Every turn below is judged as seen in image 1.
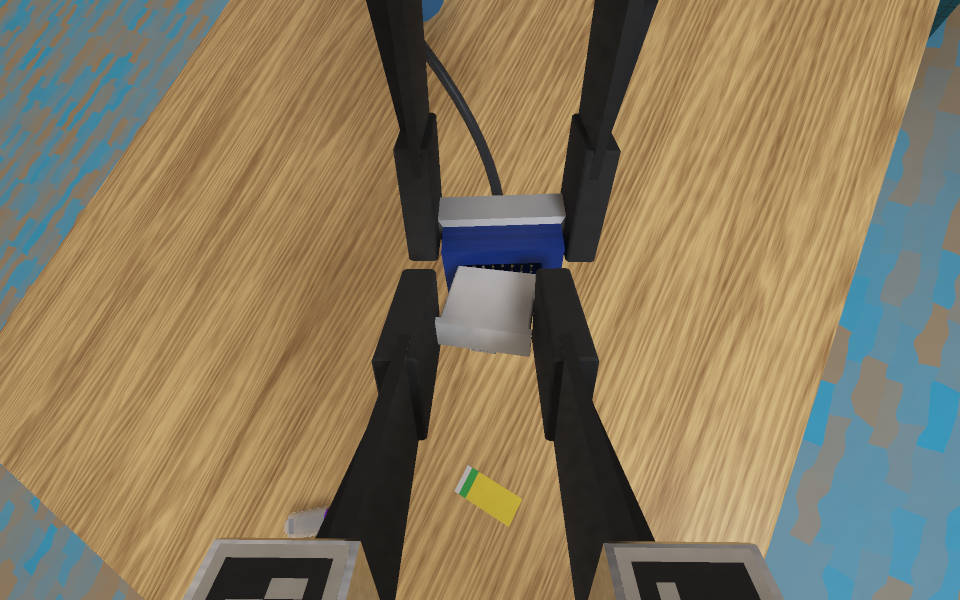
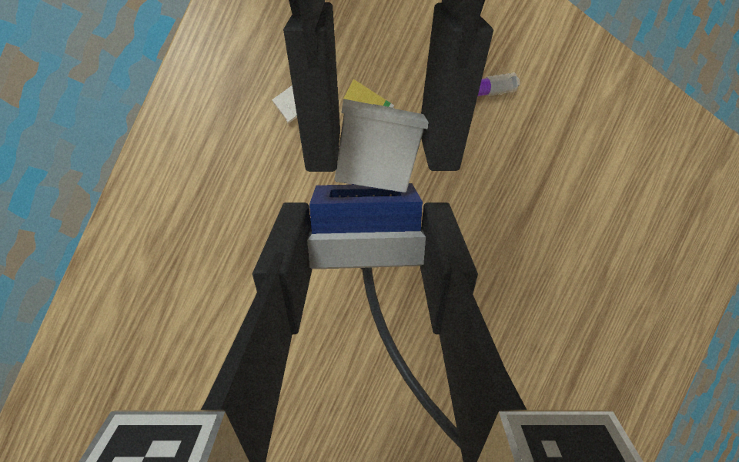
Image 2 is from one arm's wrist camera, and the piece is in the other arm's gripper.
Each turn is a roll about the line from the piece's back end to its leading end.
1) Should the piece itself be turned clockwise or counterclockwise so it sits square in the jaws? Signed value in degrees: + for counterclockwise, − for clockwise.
-0.6
